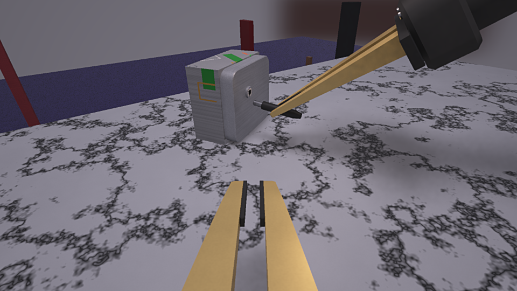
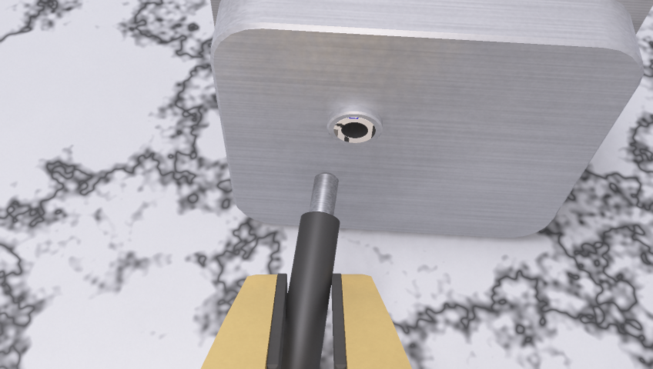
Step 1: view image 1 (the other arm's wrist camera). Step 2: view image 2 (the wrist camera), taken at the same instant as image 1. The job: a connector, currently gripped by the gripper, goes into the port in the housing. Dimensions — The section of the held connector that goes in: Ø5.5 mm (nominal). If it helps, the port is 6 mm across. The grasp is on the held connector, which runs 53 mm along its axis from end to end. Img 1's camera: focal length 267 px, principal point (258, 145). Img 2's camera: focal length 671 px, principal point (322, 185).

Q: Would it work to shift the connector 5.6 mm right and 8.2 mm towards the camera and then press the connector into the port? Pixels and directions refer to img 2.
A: No. Swing the connector's back end 5 deg right and 5 deg towards the camera, pivoting on its leading end. Then make that move, and guide it straight in.
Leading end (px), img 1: (253, 102)
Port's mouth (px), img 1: (249, 92)
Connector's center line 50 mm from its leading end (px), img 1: (298, 115)
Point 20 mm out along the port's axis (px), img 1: (267, 94)
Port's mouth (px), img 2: (354, 130)
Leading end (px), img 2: (327, 176)
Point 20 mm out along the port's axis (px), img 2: (351, 208)
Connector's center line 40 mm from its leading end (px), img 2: (299, 352)
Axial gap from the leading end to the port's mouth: 7.2 mm
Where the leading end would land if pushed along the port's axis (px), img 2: (328, 150)
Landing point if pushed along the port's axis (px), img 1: (247, 101)
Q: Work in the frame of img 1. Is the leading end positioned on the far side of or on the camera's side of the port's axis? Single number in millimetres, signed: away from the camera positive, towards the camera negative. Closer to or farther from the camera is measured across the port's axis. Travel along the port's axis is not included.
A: -1.9
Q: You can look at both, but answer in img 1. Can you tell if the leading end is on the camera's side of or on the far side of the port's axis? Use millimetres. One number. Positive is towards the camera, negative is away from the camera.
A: 1.9
